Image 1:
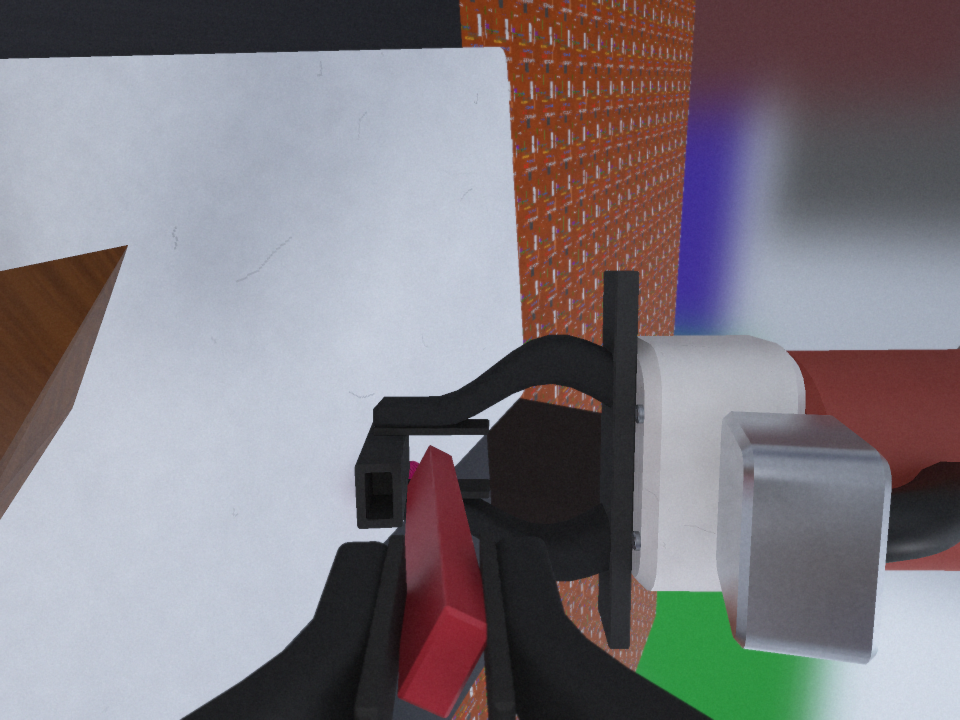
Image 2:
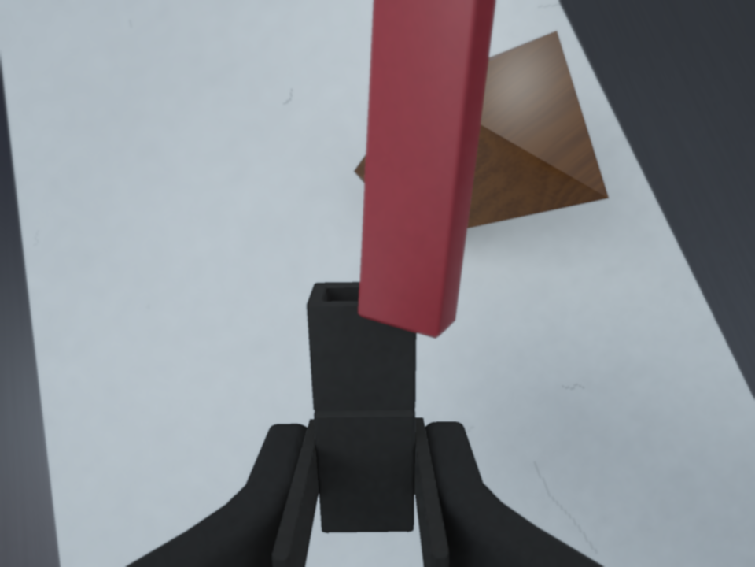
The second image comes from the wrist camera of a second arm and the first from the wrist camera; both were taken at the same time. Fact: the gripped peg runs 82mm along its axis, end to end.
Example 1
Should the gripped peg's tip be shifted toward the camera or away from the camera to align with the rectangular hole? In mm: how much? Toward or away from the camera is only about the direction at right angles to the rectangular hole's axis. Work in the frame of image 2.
away, 12.4 mm
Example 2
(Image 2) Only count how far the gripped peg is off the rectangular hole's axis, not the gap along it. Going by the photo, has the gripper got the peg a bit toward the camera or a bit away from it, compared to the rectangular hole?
A bit toward the camera, 12.4 mm.
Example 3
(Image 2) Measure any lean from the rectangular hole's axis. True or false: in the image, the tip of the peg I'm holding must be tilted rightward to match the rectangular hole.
True
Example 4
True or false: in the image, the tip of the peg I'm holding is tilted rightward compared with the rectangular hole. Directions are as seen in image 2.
False
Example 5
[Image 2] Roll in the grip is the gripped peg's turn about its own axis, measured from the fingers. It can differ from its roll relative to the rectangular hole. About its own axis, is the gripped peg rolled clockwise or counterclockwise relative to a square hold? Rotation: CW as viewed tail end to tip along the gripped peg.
clockwise
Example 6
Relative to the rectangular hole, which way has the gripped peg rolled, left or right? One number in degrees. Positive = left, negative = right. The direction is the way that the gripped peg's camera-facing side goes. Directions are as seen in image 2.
+29.5
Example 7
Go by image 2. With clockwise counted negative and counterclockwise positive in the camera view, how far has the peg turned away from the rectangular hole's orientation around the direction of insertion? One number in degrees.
-29.5°
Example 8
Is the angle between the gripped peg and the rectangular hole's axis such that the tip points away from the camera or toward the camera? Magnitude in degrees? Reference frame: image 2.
away, 1.9°
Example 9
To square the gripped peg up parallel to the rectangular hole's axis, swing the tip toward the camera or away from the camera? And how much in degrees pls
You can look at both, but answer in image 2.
toward, 1.9°
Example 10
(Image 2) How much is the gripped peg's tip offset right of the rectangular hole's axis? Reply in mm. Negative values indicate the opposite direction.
+6.2
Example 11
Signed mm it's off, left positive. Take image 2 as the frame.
-6.2 mm
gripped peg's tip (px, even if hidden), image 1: [429, 470]
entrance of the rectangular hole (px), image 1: [378, 496]
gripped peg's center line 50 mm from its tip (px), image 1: [436, 551]
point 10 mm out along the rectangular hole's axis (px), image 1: [374, 512]
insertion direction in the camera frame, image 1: [-0.07, -0.15, 0.99]
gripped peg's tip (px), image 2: [406, 320]
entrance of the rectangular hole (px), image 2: [362, 292]
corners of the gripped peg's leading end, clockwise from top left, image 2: [361, 317], [381, 304], [451, 323], [435, 339]
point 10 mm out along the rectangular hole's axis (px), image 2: [360, 229]
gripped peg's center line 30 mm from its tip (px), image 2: [428, 71]
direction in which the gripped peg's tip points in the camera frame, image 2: [-0.06, 0.93, 0.36]
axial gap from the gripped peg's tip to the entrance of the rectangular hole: 0.6 mm
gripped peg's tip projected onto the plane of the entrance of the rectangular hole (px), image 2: [406, 324]
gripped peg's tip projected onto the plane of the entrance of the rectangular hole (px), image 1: [429, 470]
